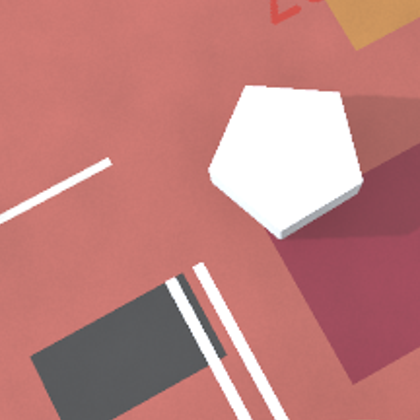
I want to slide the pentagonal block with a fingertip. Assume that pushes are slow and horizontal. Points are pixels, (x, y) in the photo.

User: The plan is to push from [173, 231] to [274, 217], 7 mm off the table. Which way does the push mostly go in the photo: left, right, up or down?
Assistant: right

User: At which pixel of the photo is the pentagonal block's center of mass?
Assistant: [286, 158]

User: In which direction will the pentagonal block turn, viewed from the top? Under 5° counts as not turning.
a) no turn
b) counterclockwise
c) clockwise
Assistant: b
